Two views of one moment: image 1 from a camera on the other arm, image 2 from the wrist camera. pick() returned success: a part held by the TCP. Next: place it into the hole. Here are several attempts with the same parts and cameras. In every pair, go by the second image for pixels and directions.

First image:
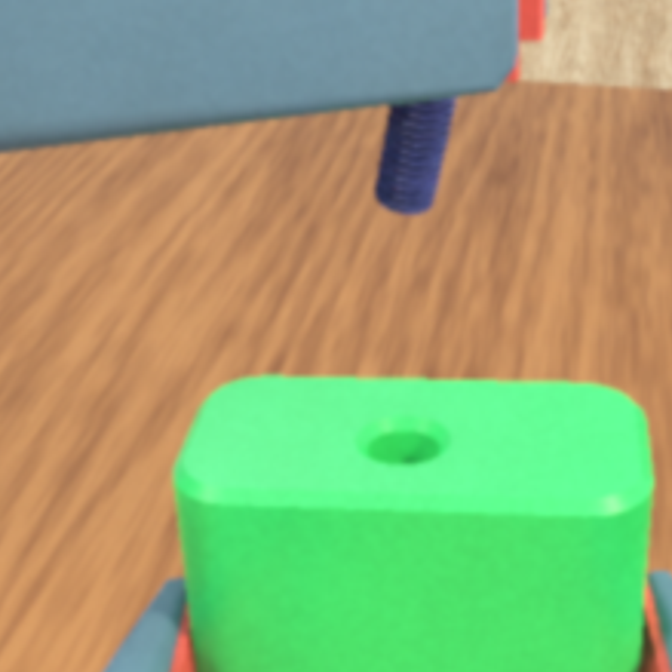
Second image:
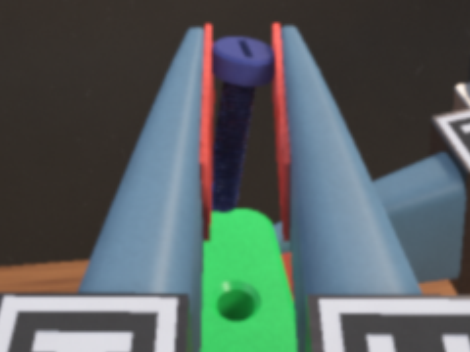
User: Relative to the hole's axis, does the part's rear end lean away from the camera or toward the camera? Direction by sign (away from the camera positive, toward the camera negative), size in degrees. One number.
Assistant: 14
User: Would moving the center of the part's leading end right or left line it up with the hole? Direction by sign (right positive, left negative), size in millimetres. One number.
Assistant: 1.9
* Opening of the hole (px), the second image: (235, 301)

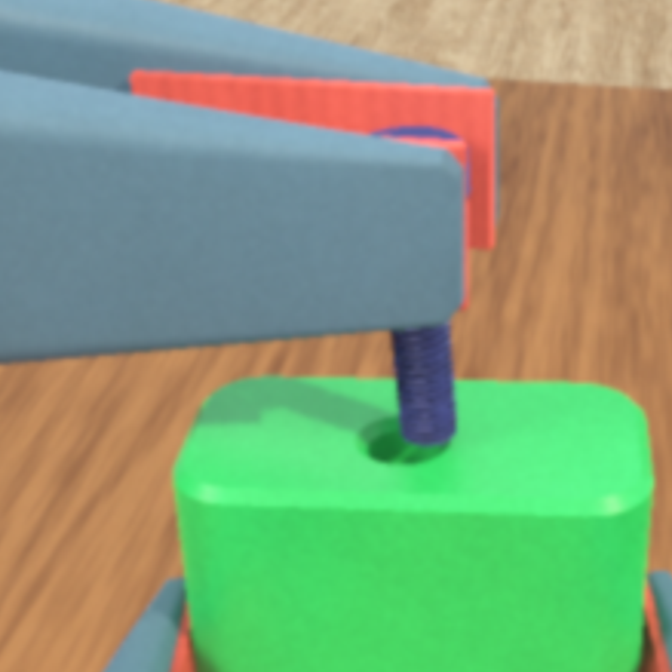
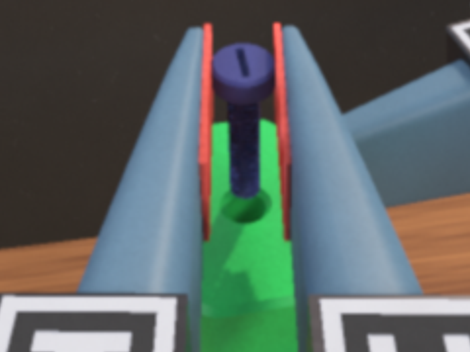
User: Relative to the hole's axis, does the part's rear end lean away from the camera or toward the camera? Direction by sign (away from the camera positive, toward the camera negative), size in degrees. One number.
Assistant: -3
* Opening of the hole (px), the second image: (245, 204)

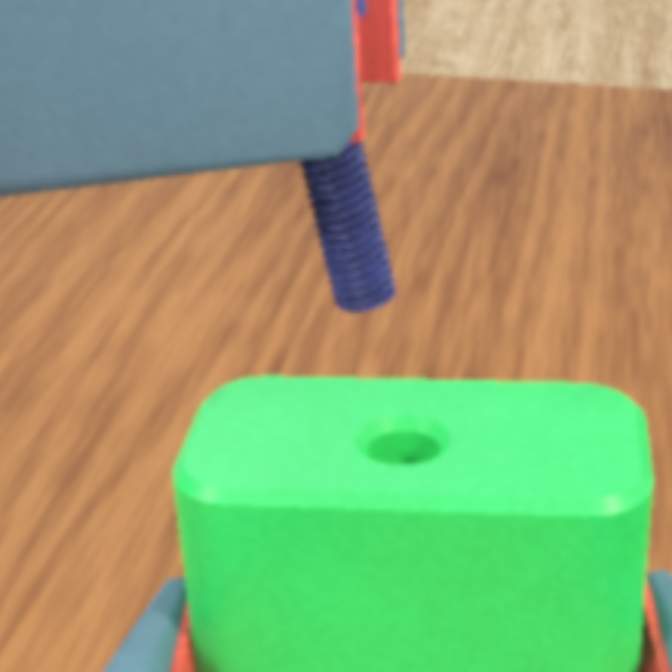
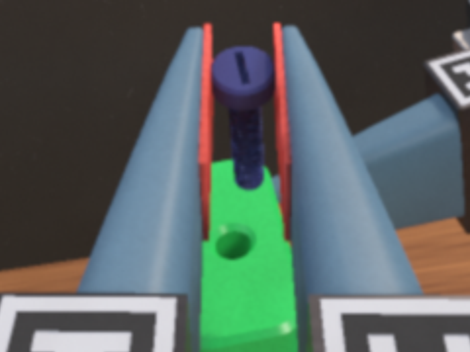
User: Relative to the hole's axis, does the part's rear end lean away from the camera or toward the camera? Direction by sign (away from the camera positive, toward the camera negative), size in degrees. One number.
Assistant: -10
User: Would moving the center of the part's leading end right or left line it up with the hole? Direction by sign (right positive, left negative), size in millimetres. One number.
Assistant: -4.3
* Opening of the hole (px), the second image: (232, 241)

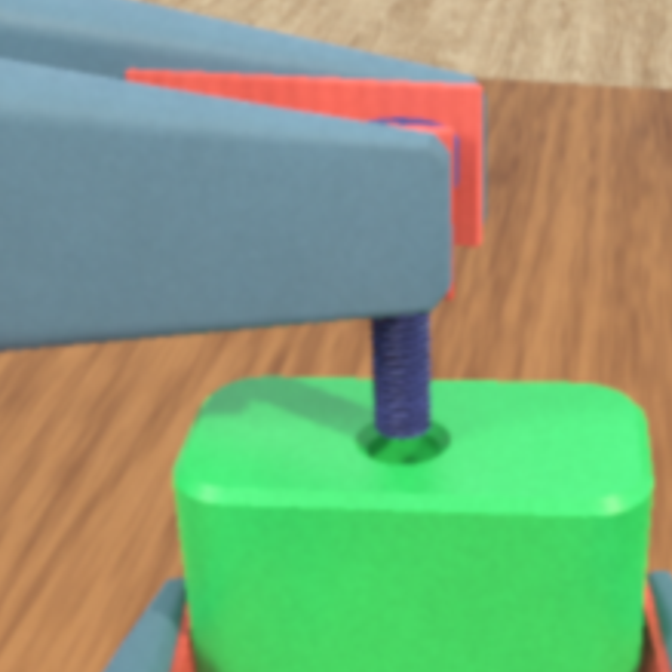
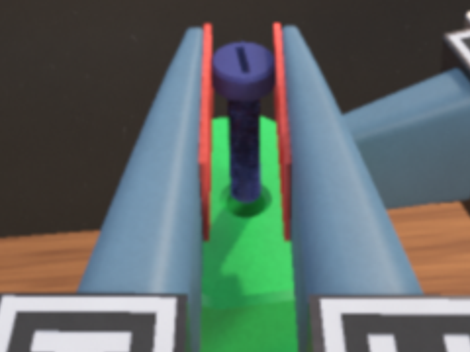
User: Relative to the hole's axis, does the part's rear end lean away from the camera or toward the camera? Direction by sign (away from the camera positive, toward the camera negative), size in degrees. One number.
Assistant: 0
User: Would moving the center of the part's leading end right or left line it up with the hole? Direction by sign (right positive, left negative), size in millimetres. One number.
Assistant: 0.0
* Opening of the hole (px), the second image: (245, 198)

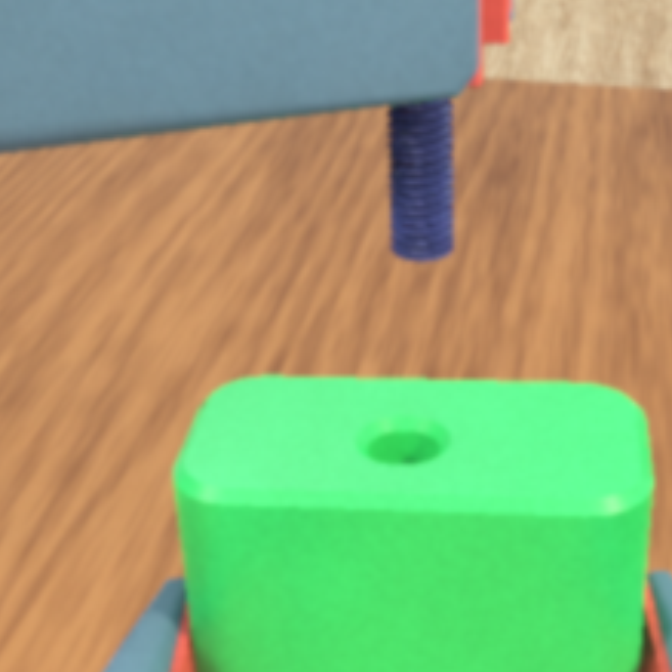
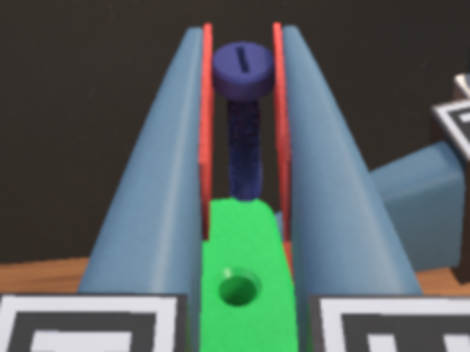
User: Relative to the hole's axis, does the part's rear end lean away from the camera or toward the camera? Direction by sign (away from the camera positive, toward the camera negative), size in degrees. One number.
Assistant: 0
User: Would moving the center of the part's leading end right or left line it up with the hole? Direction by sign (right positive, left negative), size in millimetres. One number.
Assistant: -1.9
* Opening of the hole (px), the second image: (237, 287)

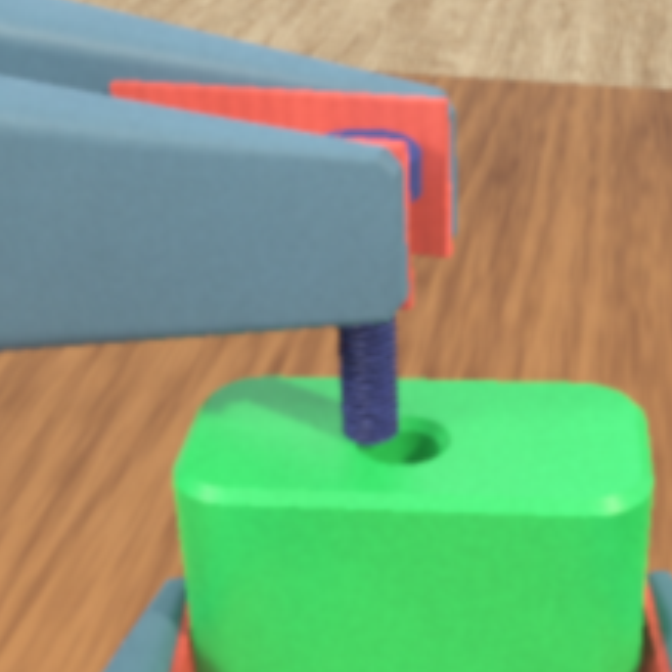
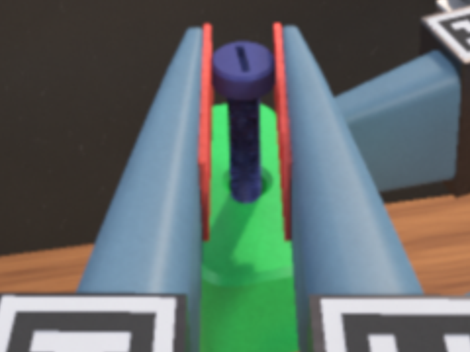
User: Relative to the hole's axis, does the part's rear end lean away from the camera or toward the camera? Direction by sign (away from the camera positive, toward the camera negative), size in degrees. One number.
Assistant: 0
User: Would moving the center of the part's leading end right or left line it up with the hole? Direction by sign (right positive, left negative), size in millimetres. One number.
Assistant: 0.3
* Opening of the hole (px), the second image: (247, 180)
